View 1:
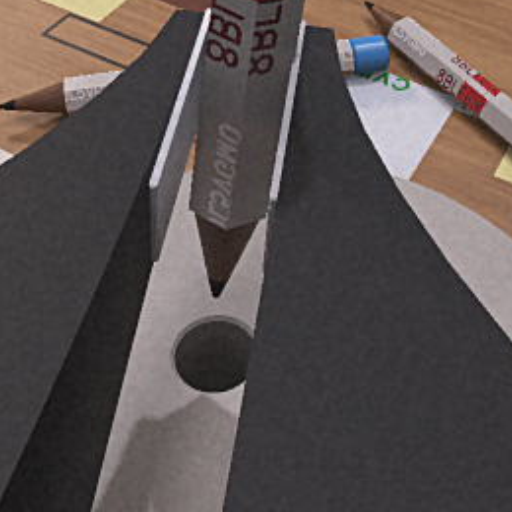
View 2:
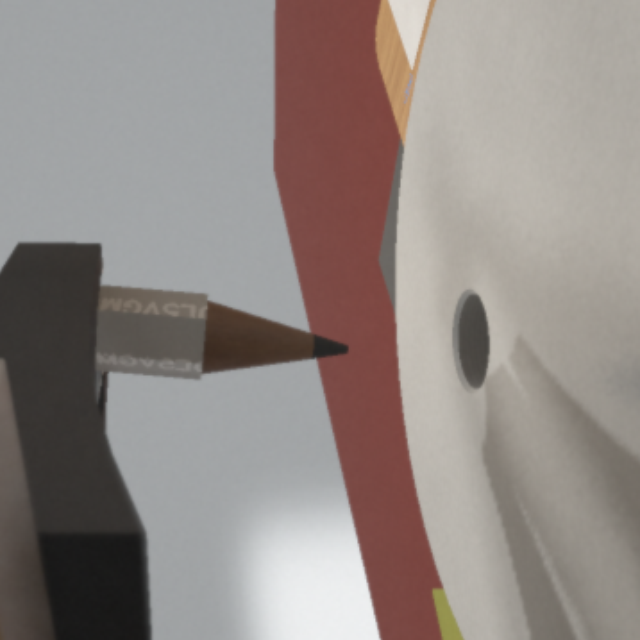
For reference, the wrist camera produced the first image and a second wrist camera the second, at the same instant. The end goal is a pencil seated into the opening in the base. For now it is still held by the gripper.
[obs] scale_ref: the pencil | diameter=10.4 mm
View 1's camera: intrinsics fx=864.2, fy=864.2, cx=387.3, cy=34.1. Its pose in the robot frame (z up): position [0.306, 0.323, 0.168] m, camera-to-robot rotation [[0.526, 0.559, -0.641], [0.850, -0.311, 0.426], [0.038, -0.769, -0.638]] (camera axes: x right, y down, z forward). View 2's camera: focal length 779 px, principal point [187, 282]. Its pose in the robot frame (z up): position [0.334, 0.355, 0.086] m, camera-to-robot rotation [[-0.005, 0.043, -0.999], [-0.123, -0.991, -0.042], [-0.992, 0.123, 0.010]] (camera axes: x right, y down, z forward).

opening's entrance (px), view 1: [216, 353]
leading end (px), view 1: [216, 294]
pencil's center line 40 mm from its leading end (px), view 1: [252, 40]
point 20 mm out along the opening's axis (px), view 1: [220, 261]
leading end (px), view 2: [347, 349]
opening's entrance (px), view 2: [469, 341]
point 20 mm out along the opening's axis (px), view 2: [304, 340]
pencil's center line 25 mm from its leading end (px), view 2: [139, 331]
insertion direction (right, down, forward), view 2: [1.00, 0.00, 0.00]
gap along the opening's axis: 15.0 mm
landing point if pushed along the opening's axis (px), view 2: [472, 349]
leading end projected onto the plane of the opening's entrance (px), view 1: [213, 361]
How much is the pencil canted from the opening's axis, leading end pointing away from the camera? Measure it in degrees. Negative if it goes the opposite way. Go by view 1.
-3
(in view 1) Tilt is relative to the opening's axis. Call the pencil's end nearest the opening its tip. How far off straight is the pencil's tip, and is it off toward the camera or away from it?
3°, toward the camera
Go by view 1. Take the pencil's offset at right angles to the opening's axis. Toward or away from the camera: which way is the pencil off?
Toward the camera
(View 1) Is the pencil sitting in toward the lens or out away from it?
in
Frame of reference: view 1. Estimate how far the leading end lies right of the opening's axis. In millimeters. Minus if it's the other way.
-0.4
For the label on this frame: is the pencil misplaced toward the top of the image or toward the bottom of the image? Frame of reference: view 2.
Bottom
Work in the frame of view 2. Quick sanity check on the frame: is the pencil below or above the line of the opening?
Below
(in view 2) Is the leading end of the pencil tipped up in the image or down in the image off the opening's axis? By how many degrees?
down, 5°
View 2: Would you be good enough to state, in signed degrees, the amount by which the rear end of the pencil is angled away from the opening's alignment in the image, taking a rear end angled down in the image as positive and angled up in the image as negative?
-5°
